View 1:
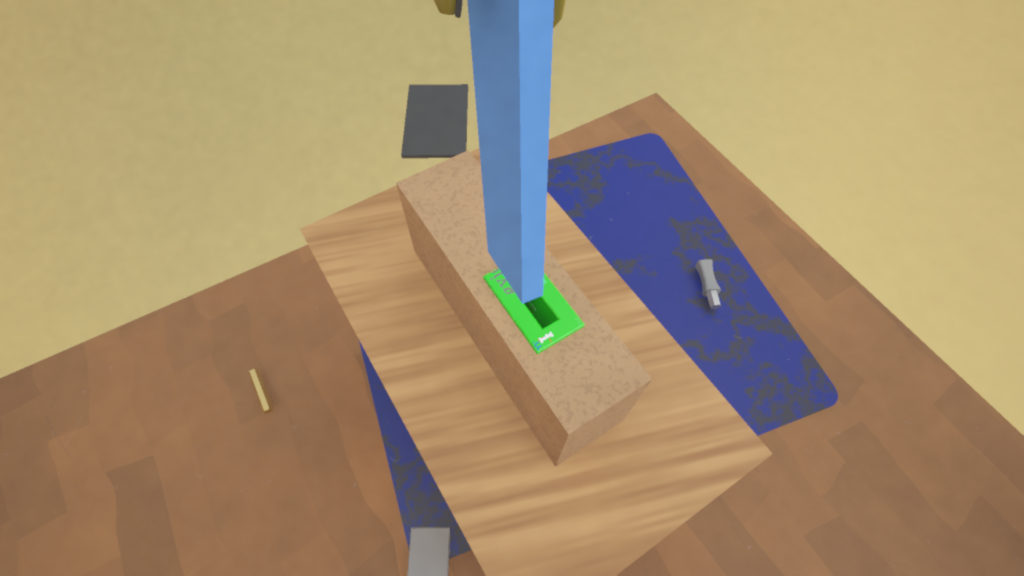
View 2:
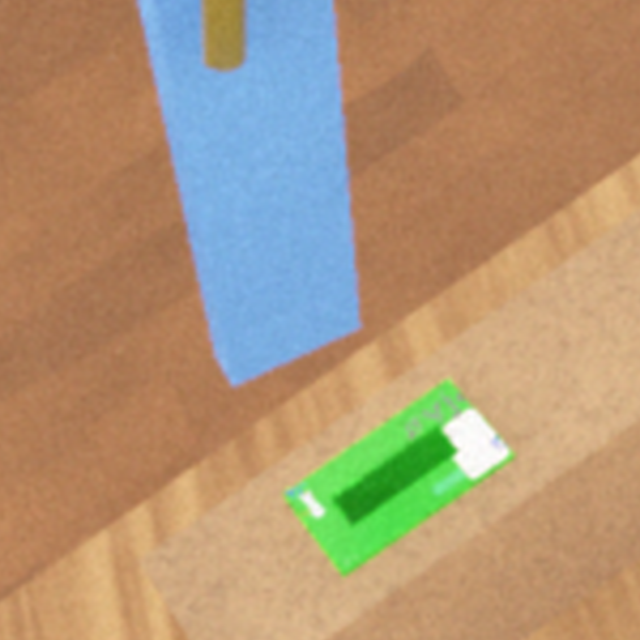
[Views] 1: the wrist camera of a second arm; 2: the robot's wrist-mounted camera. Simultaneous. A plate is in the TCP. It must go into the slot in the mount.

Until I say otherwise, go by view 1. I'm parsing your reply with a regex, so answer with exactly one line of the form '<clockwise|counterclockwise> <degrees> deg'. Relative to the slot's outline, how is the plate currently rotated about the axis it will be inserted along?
clockwise 6 deg
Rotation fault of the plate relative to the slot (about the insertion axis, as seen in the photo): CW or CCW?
CW
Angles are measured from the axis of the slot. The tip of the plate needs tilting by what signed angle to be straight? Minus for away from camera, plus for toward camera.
-10°
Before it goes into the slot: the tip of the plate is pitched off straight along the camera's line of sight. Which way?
Toward the lens
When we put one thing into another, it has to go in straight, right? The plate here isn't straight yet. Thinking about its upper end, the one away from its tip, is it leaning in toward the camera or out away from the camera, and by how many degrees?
Out away from the camera, 10 degrees.
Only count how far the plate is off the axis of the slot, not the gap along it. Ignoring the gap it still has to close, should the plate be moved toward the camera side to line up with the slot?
No
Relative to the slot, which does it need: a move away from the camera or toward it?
away
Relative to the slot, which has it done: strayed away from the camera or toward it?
toward
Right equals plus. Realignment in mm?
5.7 mm
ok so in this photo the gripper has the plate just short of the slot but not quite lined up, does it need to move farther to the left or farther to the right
farther to the right
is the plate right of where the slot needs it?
no
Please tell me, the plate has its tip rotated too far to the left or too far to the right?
Too far to the right.
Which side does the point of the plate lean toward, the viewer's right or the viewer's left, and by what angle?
The viewer's right, 3°
